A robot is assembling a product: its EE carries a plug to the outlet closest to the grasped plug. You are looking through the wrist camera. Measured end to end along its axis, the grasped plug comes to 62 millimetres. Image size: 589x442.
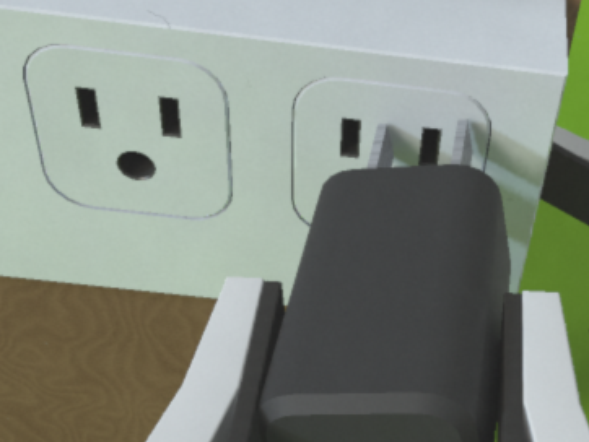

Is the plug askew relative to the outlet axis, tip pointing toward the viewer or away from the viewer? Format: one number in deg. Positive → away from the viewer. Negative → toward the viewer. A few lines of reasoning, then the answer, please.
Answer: If it were straight, the plug would be seen about 41° from end-on
It's seen about 38° from end-on
Its rear end leans 41 - 38 = 3° toward the viewer, so its tip points away from the viewer
=> +3
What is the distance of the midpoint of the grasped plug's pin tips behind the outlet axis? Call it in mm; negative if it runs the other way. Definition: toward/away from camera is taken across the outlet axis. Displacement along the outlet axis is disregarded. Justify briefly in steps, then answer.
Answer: Tip at (430,162), outlet at (388,167)
Gap along the axis ≈ 0.9 mm
Pushed straight in, it lands at (431,159)
Its miss has a component of 13.2 px toward the viewer
Scale that way ≈ 4.72 px/mm
Offset = 13.2 / 4.72 = 2.8 mm
=> -2.8
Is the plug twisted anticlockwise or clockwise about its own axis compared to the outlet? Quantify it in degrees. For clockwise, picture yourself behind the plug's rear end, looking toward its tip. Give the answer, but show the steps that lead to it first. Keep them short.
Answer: Across its tip, its midline runs from (387,164) to (474,160)
Matched to the outlet, that would run from (386,155) to (474,169)
So it's rolled about 15° anticlockwise
=> 15 deg anticlockwise
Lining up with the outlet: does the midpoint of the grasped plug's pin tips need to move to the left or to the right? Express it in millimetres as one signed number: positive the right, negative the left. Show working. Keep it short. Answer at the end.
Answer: Tip at (430,162), outlet at (388,167)
Gap along the axis ≈ 0.9 mm
Pushed straight in, it lands at (431,159)
Its miss has a component of 41.8 px to the right
Scale that way ≈ 6.2 px/mm
Offset = 41.8 / 6.2 = 6.7 mm
=> -6.7
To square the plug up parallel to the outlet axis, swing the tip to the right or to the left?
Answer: Left
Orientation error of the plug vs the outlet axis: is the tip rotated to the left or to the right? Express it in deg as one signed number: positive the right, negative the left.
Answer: +4
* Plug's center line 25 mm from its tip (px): (411,268)
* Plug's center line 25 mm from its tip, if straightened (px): (420,274)
